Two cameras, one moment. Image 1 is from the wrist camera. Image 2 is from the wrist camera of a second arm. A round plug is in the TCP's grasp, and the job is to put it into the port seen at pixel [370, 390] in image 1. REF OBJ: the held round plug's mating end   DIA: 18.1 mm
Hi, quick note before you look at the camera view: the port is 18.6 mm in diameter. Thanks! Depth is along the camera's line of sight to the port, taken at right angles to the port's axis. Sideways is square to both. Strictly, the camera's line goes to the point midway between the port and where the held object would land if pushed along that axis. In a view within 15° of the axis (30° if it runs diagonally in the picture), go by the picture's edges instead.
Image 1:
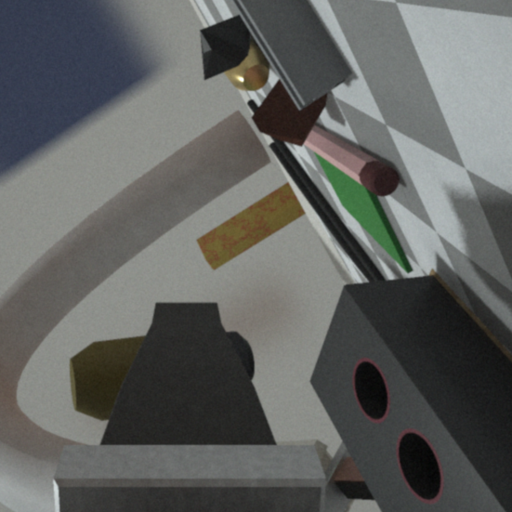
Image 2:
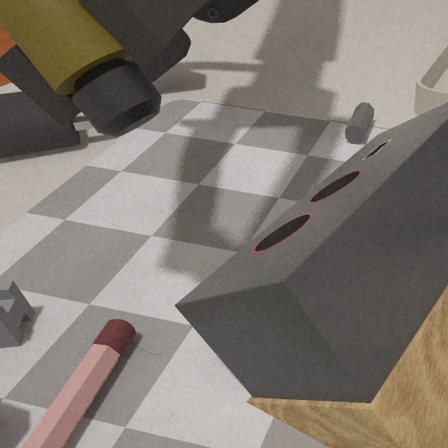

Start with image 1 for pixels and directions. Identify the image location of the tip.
[246, 359]
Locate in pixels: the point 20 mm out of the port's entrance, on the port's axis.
[315, 399]
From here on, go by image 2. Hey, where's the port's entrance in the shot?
[282, 232]
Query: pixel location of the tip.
[137, 124]
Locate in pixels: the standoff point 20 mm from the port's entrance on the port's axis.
[240, 171]
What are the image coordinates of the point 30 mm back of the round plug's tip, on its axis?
[48, 5]
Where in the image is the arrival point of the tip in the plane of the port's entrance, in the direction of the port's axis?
[237, 257]
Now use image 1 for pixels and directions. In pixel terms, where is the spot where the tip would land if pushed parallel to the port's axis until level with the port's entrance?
[367, 342]
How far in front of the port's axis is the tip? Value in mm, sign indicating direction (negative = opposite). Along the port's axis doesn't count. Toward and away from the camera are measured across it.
5
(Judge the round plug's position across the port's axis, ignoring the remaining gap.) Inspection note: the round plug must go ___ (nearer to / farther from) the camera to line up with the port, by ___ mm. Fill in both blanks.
Farther from, 5 mm
